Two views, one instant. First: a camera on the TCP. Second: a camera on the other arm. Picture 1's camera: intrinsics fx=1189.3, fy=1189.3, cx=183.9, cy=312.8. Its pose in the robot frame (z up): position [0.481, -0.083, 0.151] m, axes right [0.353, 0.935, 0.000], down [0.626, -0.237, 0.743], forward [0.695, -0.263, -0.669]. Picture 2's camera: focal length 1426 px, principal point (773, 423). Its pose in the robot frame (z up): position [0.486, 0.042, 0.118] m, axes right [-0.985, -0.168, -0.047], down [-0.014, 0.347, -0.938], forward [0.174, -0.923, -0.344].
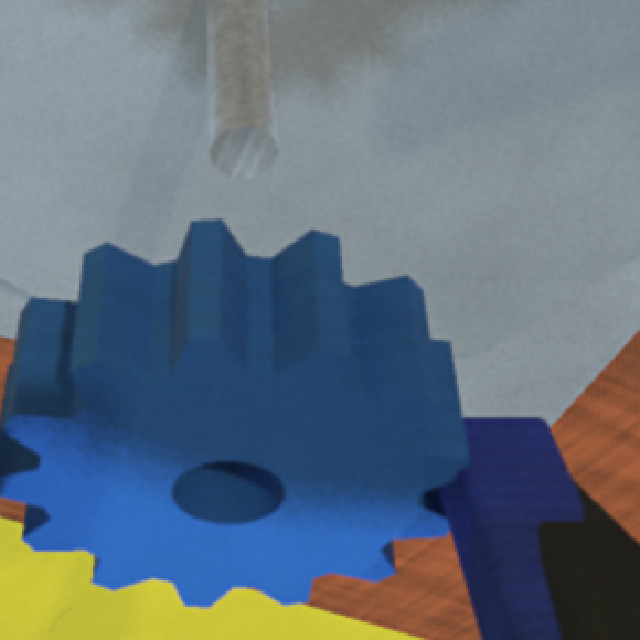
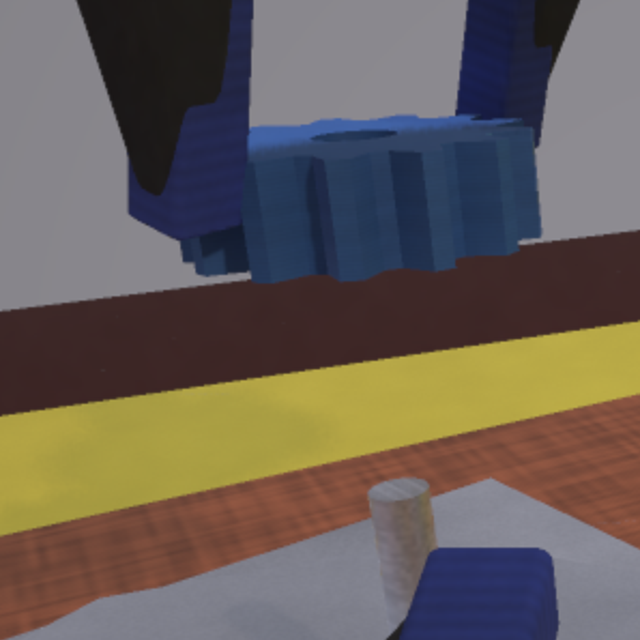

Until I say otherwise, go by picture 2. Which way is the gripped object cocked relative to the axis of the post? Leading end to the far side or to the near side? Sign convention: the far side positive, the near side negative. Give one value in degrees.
-1
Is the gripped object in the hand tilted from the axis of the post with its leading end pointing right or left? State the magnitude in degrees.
left, 1°
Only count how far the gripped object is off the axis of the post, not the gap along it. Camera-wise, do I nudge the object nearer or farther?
nearer
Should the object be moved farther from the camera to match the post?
No
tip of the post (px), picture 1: (243, 152)
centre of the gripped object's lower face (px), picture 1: (228, 378)
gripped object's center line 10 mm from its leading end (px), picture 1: (228, 470)
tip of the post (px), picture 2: (398, 489)
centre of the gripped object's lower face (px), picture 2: (367, 243)
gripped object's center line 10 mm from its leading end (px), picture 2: (356, 156)
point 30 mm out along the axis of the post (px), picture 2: (362, 244)
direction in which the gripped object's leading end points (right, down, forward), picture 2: [0.03, 0.95, 0.32]
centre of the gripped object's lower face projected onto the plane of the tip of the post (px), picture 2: (402, 480)
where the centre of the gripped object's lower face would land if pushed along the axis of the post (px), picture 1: (222, 163)
